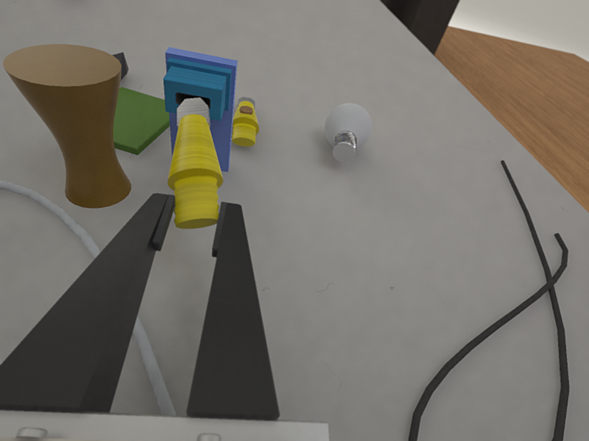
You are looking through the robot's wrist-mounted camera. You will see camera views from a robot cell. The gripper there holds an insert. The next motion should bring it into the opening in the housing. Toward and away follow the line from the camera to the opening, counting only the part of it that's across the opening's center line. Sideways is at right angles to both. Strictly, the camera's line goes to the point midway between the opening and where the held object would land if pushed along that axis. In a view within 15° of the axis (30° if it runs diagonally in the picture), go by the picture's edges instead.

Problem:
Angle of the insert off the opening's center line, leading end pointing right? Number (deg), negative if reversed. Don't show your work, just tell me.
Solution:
-16
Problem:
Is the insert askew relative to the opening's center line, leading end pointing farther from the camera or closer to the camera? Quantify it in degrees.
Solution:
8° closer
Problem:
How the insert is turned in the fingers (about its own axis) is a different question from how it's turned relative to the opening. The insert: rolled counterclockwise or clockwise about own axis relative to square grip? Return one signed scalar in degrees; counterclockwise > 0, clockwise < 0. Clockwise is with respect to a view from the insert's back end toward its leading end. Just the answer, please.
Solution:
+10
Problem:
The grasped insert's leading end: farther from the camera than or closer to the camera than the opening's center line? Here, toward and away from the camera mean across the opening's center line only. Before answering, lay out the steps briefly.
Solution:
Leading end at [192, 99], opening at [193, 101]
Gap along the axis ≈ 6.9 mm
Pushed straight in, it lands at [195, 93]
Its miss has a component of 7.8 px closer to the camera
Scale that way ≈ 1.79 px/mm
Offset = 7.8 / 1.79 = 4.4 mm
=> Closer
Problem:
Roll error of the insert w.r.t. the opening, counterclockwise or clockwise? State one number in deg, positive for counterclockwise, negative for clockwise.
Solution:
+11
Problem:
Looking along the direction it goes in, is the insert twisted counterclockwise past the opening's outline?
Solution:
Yes.
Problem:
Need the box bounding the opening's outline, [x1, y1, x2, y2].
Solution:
[176, 93, 209, 108]
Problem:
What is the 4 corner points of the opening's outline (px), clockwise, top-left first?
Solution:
[176, 93], [209, 99], [209, 108], [177, 103]
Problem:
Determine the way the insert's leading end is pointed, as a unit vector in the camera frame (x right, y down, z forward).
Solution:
[-0.17, -0.85, 0.49]
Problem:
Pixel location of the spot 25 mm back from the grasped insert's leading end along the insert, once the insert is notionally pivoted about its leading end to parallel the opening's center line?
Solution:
[181, 126]
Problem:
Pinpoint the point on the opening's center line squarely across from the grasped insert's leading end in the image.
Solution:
[190, 107]
